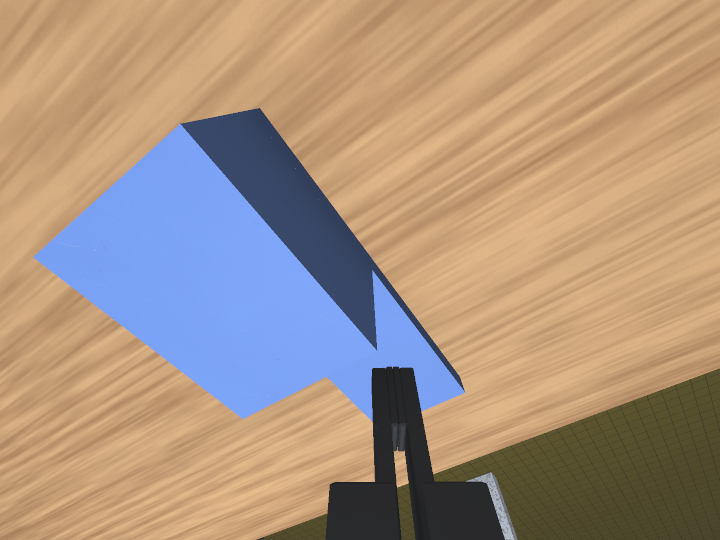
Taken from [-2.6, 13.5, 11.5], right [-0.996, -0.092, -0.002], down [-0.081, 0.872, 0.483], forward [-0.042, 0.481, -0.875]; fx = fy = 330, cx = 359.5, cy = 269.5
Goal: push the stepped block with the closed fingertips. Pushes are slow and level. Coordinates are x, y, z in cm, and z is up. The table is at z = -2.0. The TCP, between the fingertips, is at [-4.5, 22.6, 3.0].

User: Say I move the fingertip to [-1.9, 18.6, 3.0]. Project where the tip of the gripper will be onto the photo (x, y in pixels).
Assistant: [323, 278]

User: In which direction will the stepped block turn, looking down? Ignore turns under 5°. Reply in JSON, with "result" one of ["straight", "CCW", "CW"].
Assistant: {"result": "CCW"}
